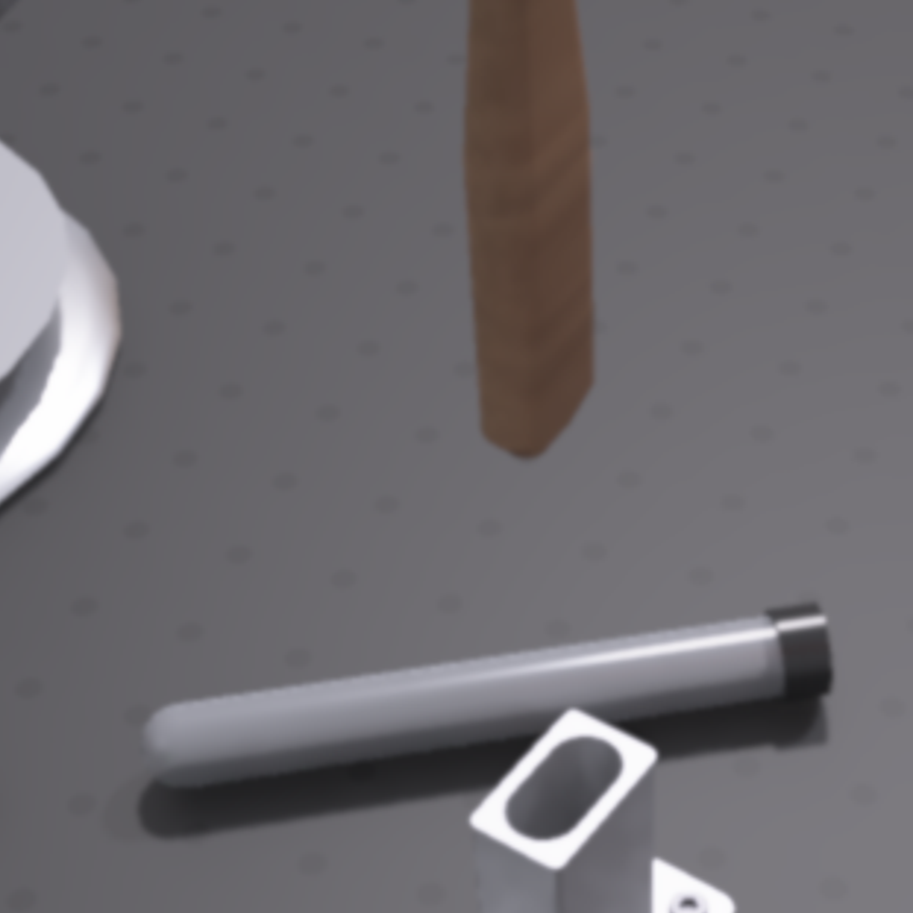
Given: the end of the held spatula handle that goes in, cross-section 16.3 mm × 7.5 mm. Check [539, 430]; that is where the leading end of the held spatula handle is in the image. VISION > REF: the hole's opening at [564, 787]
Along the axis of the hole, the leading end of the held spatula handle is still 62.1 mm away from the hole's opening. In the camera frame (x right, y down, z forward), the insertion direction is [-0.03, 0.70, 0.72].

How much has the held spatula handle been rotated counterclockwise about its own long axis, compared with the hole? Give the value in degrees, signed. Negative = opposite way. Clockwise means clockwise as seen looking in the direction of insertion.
+5

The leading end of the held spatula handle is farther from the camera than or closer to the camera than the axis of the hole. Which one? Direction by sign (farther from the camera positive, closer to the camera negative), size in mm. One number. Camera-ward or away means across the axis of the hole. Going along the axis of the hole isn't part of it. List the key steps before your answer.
Bottom at [539, 430], hole at [564, 787]
Gap along the axis ≈ 62.1 mm
Pushed straight in, it lands at [555, 798]
Its miss has a component of 11.0 px closer to the camera
Scale that way ≈ 6.13 px/mm
Offset = 11.0 / 6.13 = 1.8 mm
Final answer: -1.8

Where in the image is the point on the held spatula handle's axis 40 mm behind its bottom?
[526, 115]

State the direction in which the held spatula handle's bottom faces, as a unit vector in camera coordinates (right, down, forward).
[-0.03, 0.70, 0.72]

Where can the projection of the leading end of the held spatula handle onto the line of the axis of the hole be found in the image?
[550, 418]

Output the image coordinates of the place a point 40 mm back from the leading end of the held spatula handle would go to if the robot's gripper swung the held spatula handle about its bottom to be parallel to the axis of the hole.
[526, 115]
